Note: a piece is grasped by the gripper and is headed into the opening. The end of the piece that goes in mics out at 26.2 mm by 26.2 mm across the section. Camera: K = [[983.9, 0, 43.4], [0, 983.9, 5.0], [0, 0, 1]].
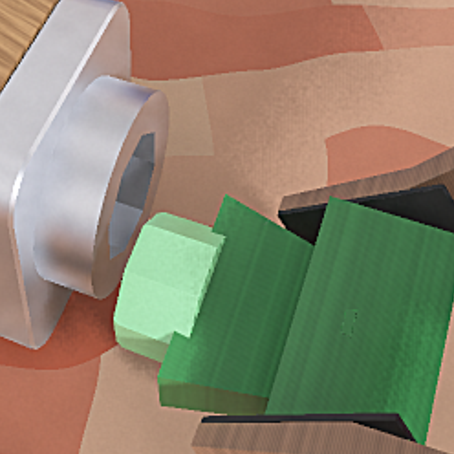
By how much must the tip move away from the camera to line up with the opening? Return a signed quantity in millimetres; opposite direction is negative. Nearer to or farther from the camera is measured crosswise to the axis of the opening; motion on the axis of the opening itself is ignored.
10.5

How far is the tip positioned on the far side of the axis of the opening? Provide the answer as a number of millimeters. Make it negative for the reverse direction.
-10.5
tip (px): (137, 276)
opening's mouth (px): (133, 194)
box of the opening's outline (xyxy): [108, 132, 155, 257]
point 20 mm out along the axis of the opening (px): (220, 222)
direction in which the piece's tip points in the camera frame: [-0.90, -0.24, 0.36]
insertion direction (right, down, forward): [-0.90, -0.24, 0.36]

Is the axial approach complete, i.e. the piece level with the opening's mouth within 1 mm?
no
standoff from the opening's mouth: 8.3 mm
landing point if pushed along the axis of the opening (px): (99, 262)
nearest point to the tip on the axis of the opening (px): (168, 205)
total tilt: 0.1°
